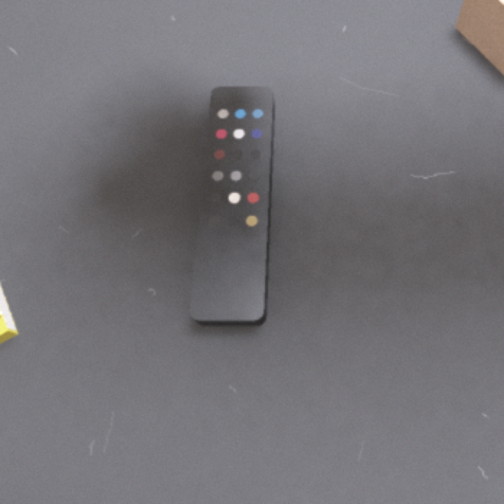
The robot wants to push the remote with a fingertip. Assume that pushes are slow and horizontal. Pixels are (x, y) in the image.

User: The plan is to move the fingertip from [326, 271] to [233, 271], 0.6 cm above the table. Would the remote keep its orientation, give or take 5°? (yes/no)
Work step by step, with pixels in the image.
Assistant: In the image, it goes mostly left.
The center of mass is at [237, 198].
The push's line passes below the center of mass.
Pushing left, below the center of mass, turns it clockwise.
Answer: no
